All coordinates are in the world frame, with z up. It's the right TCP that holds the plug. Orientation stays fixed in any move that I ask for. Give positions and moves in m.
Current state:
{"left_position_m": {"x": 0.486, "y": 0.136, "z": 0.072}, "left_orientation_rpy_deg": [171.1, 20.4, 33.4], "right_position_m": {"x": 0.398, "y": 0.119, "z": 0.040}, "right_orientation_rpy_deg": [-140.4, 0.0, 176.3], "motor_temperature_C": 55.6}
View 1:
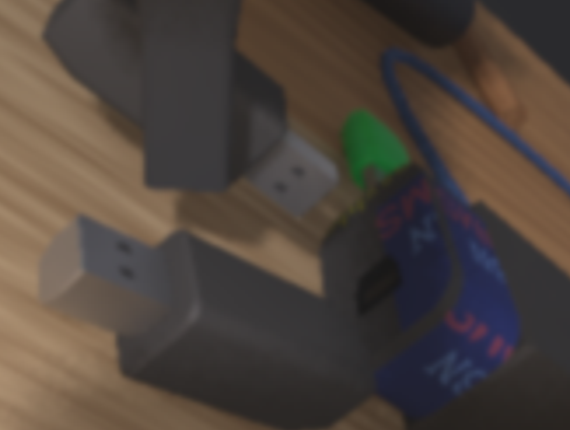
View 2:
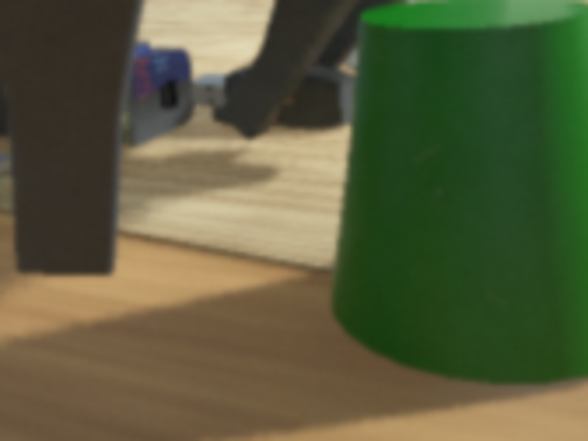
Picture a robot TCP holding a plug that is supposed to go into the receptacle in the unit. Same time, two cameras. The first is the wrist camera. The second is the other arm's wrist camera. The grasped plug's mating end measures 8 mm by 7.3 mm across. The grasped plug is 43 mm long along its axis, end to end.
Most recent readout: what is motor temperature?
55.6 C

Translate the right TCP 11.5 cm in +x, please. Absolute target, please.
{"x": 0.513, "y": 0.119, "z": 0.040}
